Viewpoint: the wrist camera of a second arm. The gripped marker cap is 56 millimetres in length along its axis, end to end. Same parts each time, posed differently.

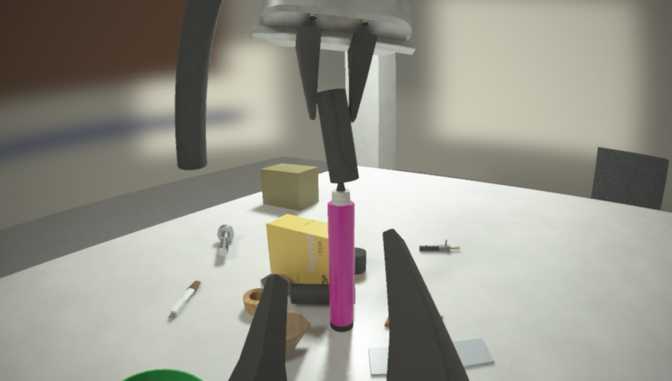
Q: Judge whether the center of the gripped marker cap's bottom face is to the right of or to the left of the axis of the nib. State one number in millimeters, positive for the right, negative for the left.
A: +2.6
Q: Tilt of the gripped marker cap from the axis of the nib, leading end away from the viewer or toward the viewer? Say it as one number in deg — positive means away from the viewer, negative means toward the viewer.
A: -4
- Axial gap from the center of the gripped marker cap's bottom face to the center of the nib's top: 4.5 mm

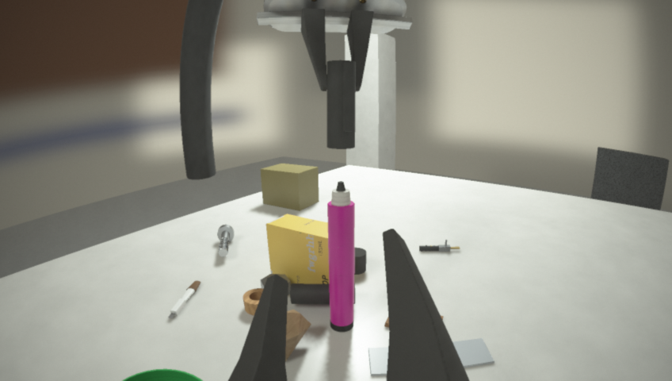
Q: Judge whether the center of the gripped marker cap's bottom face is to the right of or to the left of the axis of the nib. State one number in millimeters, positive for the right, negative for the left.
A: +0.3
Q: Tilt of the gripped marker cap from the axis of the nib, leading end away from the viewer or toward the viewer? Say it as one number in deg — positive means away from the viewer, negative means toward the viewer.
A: 0
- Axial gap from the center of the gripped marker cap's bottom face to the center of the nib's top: 23.5 mm
